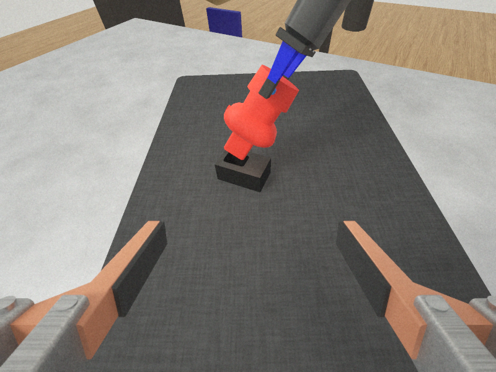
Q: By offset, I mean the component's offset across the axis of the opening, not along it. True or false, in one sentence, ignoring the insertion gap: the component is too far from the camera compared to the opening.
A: False, it is not too far from the camera.
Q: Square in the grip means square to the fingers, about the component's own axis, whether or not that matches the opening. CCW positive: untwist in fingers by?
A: -8°
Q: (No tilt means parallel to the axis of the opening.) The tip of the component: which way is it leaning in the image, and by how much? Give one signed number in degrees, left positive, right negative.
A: 34°
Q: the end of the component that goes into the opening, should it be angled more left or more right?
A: right
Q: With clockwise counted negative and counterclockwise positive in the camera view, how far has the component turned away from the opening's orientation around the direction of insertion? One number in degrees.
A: +8°
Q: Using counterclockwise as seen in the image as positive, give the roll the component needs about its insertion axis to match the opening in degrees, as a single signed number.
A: -8
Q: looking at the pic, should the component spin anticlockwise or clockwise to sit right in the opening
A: clockwise
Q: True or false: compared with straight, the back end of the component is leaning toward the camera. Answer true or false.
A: false
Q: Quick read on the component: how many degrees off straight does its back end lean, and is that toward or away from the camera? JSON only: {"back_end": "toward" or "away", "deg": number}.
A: {"back_end": "away", "deg": 9}
